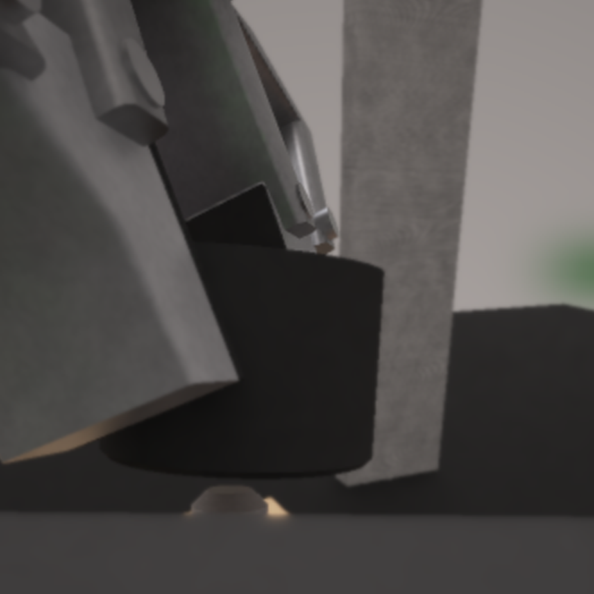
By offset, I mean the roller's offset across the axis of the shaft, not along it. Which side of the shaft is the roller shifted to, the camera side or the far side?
The camera side, 4.4 mm.

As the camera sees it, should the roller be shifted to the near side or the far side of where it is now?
the far side

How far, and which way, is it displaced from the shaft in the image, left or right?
1.5 mm right

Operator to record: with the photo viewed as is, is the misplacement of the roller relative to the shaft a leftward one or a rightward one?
Rightward

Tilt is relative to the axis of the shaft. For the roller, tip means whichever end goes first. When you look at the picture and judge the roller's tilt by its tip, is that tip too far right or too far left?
The tip is too far left.

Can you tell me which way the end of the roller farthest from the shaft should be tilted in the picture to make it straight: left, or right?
Left
